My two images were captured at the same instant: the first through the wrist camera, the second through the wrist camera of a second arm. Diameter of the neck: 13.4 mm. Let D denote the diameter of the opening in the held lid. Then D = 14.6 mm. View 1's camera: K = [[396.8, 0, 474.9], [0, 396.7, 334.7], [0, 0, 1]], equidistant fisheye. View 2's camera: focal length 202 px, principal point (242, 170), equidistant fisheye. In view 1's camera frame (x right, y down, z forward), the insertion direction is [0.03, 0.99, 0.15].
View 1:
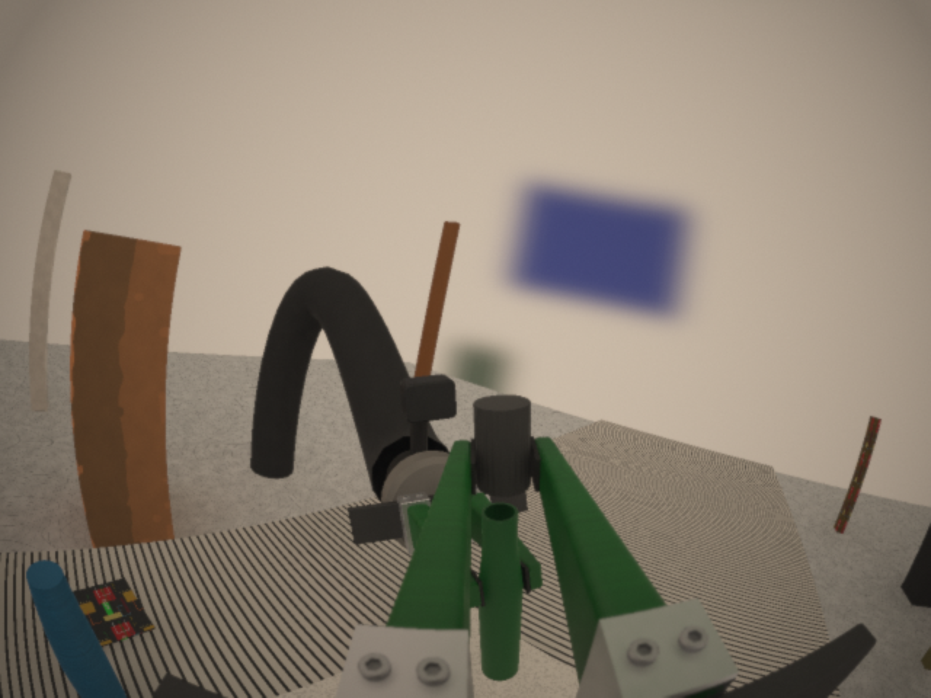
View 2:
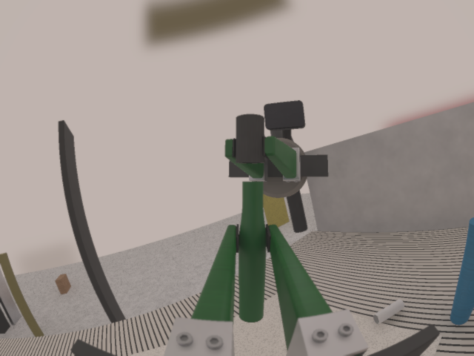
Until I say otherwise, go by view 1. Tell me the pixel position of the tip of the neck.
(499, 511)

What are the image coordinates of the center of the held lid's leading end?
(503, 484)

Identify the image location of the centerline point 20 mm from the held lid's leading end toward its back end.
(502, 431)

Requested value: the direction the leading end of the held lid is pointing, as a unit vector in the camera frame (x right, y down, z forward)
[0.04, 0.99, 0.11]

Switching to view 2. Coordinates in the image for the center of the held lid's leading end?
(250, 162)

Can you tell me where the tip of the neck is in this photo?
(252, 181)

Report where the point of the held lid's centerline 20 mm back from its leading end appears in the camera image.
(250, 132)

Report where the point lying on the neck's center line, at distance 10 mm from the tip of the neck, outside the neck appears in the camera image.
(252, 165)

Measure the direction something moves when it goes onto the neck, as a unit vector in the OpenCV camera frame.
[0.00, 1.00, -0.04]

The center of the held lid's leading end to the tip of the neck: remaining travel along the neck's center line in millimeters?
12 mm

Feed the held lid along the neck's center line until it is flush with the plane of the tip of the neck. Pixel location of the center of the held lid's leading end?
(250, 181)

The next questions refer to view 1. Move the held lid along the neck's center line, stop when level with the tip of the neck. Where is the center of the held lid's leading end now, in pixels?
(504, 511)

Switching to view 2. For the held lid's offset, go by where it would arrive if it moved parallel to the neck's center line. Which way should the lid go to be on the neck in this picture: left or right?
right

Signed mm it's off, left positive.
1 mm

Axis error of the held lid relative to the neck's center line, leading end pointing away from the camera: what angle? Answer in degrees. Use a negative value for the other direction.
+2
